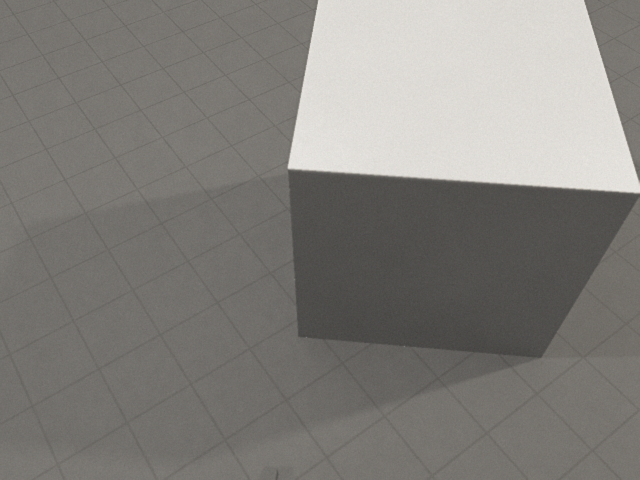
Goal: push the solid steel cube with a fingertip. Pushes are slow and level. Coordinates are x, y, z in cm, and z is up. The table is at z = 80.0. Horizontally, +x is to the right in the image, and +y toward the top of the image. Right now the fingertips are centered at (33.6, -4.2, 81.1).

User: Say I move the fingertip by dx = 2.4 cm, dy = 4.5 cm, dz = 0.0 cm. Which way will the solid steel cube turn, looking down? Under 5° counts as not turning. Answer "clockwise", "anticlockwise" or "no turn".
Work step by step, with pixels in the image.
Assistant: The push goes from (278, 478) to (386, 288).
In the image, it goes mostly up.
The center of mass is at (433, 176). Projected to the push's height, it's at (423, 225).
The push's line passes through the center of mass.
Pushing up, through the center of mass, slides it with almost no turn.
Answer: no turn

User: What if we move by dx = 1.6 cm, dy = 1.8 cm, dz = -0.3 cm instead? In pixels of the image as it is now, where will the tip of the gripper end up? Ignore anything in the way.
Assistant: (356, 396)
